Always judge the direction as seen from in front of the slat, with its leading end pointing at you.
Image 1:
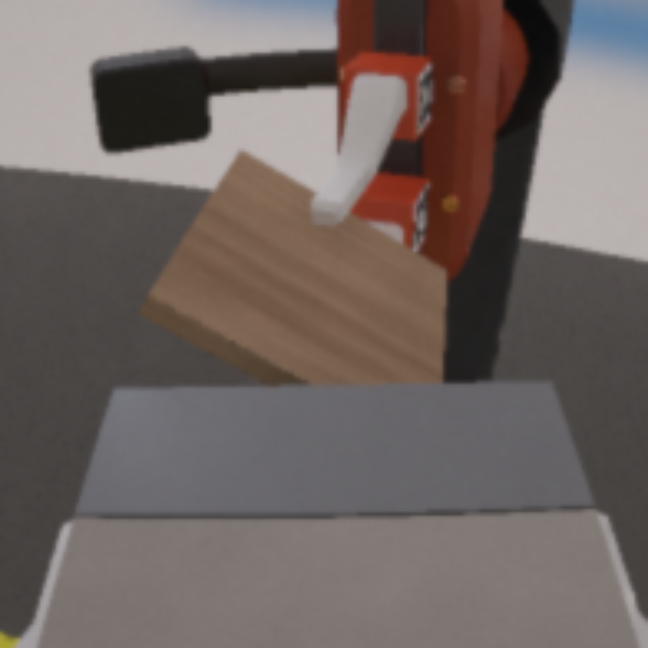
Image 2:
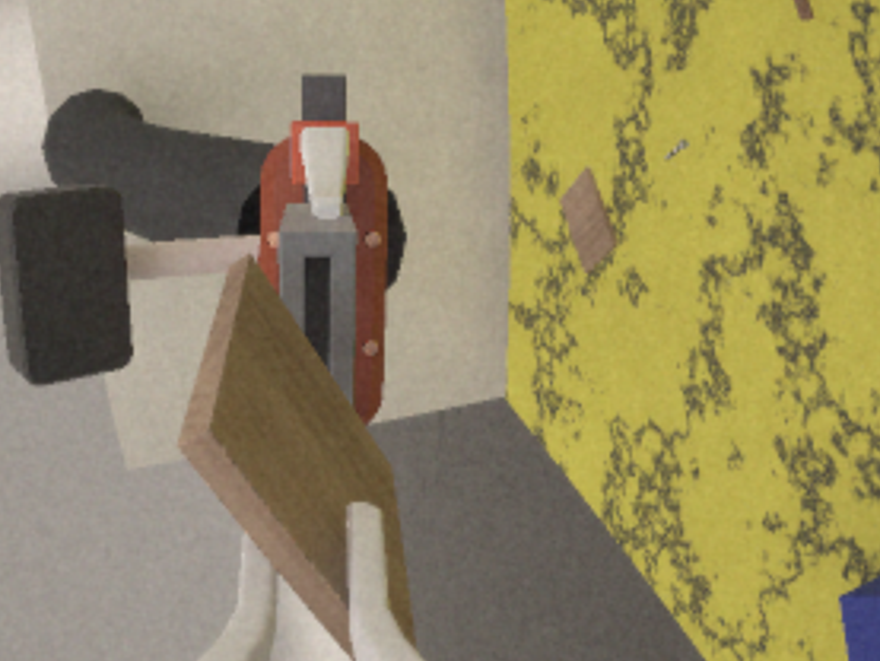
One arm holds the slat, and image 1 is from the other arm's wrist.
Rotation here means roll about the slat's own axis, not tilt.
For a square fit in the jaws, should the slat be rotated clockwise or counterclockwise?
counterclockwise

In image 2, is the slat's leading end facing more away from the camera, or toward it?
away
